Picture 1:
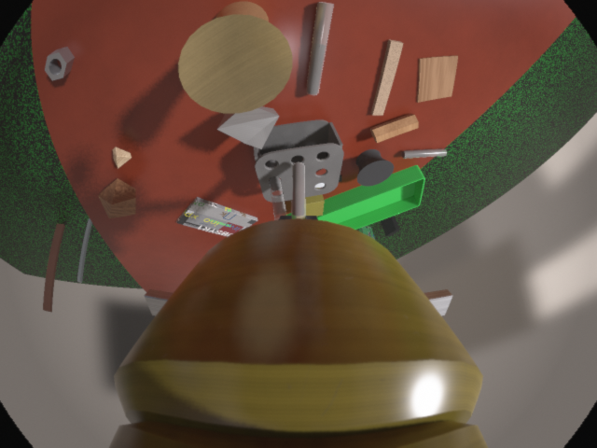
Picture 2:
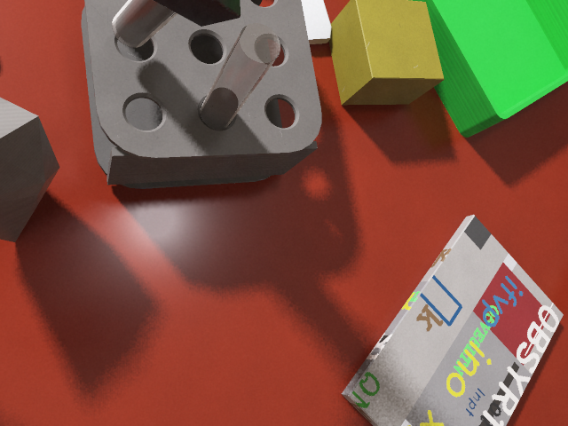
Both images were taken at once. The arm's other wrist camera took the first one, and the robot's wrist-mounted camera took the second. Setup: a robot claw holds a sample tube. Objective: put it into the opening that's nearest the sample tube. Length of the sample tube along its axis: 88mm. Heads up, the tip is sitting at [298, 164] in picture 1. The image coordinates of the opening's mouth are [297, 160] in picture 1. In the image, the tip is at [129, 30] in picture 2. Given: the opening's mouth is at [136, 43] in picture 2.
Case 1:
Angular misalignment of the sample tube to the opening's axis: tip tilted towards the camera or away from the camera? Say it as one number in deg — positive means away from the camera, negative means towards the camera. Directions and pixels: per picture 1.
-11

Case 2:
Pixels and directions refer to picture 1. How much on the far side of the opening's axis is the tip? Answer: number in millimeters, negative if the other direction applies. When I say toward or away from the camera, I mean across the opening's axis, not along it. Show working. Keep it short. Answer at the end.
Picture 1: tip at [298, 164], opening at [297, 160]
Picture 2: tip at [129, 30], opening at [136, 43]
Let g be the gap along the axis, d the offset away from picture 1's camera, and s the offset to the right in picture 1
s ≈ -0.1 mm
In picture 1 it looks 4.5 mm out along the axis: 0.74 g + 0.68 d = 4.5
In picture 2 it looks -2.8 mm across the axis (right is positive): 0.92 d - 0.39 s = -2.8
Solving: g = 8.9 mm, d = -3.1 mm
So: -3.1

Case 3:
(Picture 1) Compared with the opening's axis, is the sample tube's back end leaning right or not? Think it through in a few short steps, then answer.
Tip at [298, 164]
50 mm back along its center line: [298, 215]
If it were straight, that would be at [309, 209]
The difference has a component of 12.7 px left
At about 1.17 px/mm, that's 12.7 / 1.17 = 10.9 mm
Its back end leans asin(10.9 / 50) = 13° that way, so its tip points right
So: no

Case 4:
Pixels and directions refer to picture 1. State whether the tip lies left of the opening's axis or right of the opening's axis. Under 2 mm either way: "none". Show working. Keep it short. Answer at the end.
Tip at [298, 164], opening at [297, 160]
Gap along the axis ≈ 8.9 mm
Pushed straight in, it lands at [296, 158]
Its miss has a component of 0.1 px left
Scale that way ≈ 1.01 px/mm
Offset = 0.1 / 1.01 = 0.1 mm
So: none

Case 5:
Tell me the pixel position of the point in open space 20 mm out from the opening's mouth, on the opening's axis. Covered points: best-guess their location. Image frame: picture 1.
[301, 175]

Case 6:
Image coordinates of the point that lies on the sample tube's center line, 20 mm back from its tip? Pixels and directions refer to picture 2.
[151, 8]

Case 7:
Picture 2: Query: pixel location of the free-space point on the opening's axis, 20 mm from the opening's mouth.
[142, 10]

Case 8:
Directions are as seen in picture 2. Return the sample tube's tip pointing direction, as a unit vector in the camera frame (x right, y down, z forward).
[-0.59, 0.03, 0.81]

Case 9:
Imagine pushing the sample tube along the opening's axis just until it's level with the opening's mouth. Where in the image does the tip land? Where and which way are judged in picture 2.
[127, 44]

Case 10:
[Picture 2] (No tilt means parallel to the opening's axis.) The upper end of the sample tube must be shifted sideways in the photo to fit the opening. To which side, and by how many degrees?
Left, 15°

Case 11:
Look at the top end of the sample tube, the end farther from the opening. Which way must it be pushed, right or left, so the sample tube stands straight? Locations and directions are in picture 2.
Left
